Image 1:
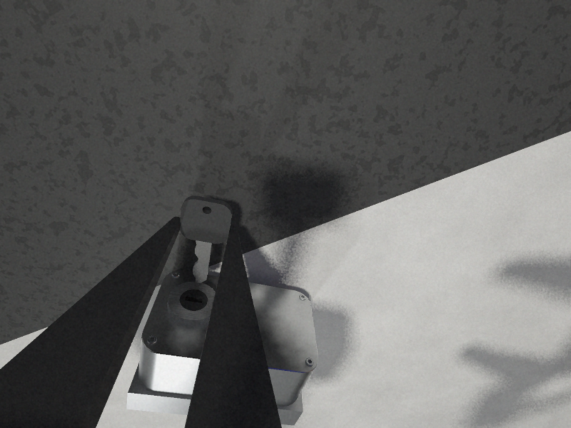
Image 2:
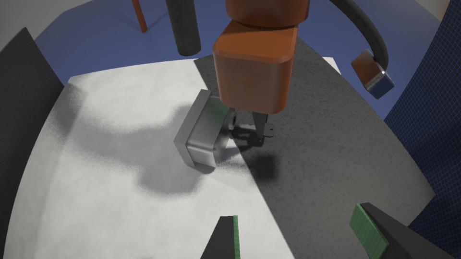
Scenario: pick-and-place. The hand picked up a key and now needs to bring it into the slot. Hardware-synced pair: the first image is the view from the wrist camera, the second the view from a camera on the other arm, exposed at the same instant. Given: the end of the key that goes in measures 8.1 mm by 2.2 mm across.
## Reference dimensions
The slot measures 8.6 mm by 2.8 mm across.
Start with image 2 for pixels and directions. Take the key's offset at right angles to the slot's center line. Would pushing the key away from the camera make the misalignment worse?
Yes

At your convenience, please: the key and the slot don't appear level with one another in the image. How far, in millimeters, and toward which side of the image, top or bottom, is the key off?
Toward the bottom, 3.6 mm

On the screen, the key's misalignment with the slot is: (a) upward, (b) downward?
(b) downward

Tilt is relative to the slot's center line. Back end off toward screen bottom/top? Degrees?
Toward screen top, 2°

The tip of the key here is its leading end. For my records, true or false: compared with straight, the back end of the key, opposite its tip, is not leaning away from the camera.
False
